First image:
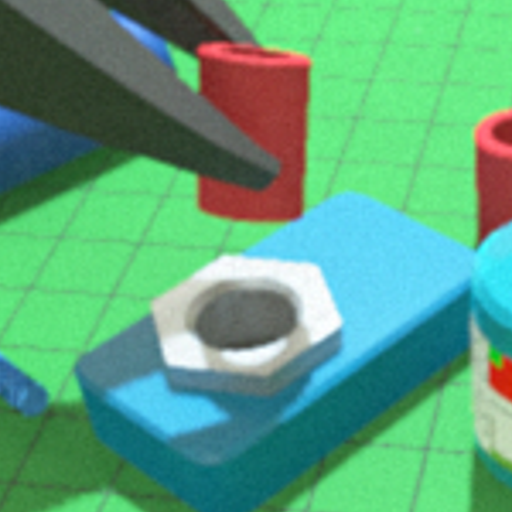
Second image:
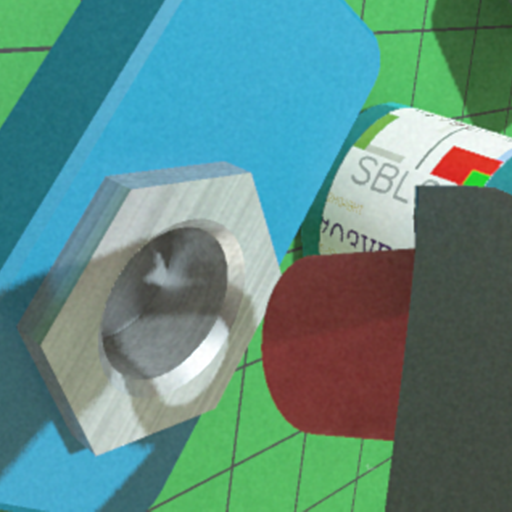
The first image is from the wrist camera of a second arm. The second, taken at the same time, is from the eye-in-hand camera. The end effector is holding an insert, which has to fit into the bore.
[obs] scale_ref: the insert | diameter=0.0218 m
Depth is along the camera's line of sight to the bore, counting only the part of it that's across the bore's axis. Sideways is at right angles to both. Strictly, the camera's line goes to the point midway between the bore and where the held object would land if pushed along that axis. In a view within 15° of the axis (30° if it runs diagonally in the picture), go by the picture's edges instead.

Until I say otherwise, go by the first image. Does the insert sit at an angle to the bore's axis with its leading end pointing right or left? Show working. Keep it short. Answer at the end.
Leading end at (251, 210)
20 mm back along its center line: (253, 106)
If it were straight, that would be at (234, 119)
The difference has a component of 22.0 px right
At about 5.17 px/mm, that's 22.0 / 5.17 = 4.3 mm
Its rear end leans asin(4.3 / 20) = 12° that way, so its leading end points left
So: left
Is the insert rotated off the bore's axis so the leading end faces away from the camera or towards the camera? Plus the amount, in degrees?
20° towards
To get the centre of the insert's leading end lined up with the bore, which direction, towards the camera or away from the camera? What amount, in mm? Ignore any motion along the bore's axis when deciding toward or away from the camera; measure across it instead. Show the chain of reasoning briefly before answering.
The first image: leading end at (251, 210), bore at (244, 313)
The second image: leading end at (318, 342), bore at (176, 308)
Let g be the gap along the axis, d the offset away from the first image's camera, and s the offset to the right in the first image
s ≈ 5.3 mm
In the first image it looks 19.7 mm out along the axis: 0.8 g + 0.6 d - 0.01 s = 19.7
In the second image it looks 17.8 mm out along the axis: 0.74 g - 0.57 d + 0.35 s = 17.8
Solving: g = 23.1 mm, d = 2.1 mm
So: 2.1 mm towards
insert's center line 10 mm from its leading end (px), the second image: (382, 342)
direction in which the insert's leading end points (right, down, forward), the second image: [-0.77, 0.20, 0.61]
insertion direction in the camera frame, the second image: [-0.73, -0.20, 0.65]
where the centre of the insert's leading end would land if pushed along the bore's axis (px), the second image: (201, 275)
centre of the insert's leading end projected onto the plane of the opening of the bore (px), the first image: (267, 303)
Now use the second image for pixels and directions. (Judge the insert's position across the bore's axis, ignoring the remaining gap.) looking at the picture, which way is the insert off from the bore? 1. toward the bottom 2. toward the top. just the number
2
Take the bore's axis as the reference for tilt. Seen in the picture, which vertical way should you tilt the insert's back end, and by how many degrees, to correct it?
Down, 21°
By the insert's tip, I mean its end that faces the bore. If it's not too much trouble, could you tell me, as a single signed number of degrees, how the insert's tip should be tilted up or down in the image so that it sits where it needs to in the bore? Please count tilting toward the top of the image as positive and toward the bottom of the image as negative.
+21°
